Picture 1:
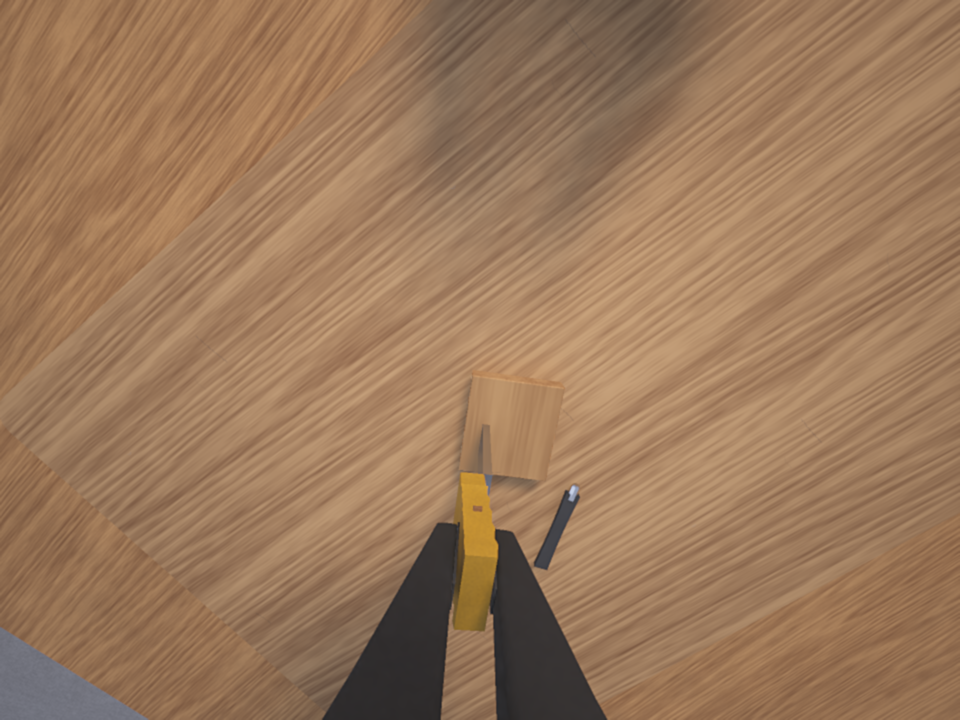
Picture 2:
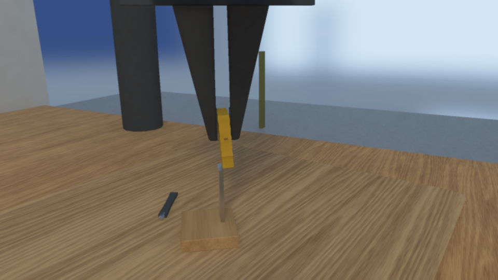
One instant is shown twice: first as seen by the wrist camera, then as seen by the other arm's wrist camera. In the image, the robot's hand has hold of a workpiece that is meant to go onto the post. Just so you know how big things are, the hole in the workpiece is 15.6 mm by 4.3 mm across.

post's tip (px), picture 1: [484, 493]
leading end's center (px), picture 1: [468, 499]
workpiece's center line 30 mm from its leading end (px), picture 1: [473, 565]
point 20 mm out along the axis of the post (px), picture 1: [485, 534]
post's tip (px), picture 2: [220, 167]
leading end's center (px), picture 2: [227, 163]
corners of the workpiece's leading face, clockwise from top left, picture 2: [220, 158], [231, 157], [234, 167], [222, 168]
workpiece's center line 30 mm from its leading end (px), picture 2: [223, 123]
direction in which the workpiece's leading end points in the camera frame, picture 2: [0.07, 0.94, 0.33]
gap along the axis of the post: 2.4 mm
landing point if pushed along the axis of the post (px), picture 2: [227, 166]
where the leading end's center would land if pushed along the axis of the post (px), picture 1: [468, 495]
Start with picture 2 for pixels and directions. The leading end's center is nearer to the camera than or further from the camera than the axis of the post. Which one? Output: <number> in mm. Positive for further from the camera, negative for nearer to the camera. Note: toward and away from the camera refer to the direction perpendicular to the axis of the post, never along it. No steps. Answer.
1.8
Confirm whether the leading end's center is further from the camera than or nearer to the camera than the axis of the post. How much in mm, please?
further, 1.8 mm
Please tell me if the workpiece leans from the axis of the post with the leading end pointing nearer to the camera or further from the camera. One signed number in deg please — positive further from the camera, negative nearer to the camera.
3
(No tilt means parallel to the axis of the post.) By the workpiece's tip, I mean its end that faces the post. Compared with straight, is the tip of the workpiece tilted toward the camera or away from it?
The tip is tilted 3° away from the camera.
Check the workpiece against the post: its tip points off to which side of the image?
Right
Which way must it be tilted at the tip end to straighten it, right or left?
left
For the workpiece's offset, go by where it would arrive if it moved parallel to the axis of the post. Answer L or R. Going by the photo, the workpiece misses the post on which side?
R
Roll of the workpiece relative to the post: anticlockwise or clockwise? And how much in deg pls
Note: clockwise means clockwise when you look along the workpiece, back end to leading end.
0°
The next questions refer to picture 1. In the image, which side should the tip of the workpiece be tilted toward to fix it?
Right
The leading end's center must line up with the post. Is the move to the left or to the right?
right
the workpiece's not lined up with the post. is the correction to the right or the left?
to the right
